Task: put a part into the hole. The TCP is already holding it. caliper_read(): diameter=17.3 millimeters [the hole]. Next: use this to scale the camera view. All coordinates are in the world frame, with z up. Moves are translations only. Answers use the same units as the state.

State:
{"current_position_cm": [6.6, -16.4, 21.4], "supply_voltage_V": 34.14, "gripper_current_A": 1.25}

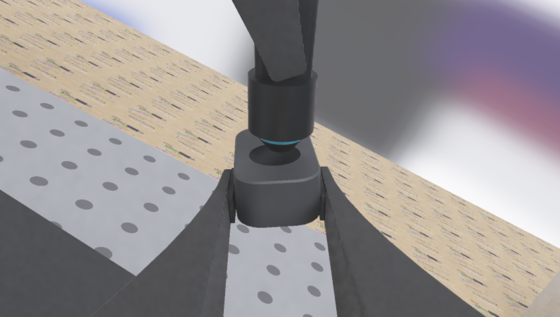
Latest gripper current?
1.25 A
